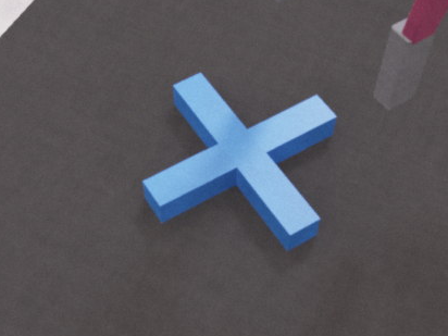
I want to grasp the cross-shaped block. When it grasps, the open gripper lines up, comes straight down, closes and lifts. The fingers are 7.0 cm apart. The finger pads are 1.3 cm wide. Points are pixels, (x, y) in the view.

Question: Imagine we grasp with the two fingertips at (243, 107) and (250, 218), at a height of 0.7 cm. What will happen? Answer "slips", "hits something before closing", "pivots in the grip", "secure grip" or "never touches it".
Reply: secure grip
